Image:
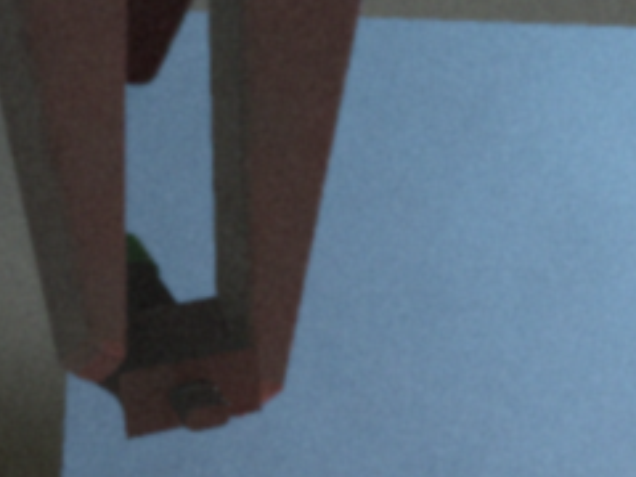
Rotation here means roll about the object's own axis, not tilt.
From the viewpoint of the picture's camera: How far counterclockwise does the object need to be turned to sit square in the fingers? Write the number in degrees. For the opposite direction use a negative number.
-28

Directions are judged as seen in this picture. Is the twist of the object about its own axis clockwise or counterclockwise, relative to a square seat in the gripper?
counterclockwise

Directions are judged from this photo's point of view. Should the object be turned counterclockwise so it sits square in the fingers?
no
